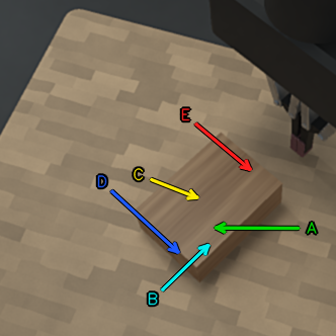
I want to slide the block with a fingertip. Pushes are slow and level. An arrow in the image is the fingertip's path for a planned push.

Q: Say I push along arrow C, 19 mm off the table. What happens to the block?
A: It slides along with almost no turn.
